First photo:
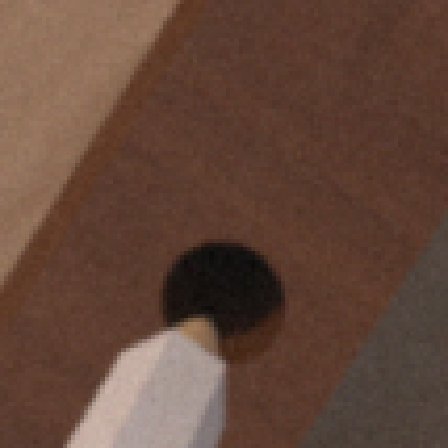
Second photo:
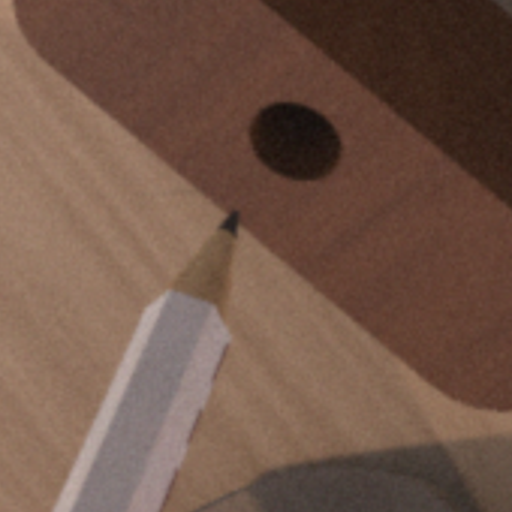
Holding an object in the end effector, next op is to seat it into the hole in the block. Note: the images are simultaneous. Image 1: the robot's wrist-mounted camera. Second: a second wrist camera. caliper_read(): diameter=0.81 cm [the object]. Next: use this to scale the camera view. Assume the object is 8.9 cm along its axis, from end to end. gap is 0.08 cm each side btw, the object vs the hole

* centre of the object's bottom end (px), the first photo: (207, 321)
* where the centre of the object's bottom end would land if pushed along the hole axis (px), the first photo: (214, 266)
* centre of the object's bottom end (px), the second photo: (235, 212)
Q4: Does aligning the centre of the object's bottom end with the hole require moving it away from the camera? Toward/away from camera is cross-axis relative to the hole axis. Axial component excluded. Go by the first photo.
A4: yes
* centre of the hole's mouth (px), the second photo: (295, 141)
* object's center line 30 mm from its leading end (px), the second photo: (127, 465)
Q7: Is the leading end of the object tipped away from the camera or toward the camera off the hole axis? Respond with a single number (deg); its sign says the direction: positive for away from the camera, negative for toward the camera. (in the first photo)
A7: 0
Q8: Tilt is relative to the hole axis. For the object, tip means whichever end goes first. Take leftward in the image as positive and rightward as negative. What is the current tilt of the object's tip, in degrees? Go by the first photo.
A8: -7°
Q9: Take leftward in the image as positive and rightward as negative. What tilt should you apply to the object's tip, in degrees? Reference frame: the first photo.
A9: 7°
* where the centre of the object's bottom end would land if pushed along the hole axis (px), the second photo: (267, 139)
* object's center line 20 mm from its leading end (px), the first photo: (156, 420)
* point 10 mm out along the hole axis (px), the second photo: (269, 202)
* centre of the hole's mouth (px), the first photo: (223, 303)
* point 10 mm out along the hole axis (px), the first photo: (217, 349)
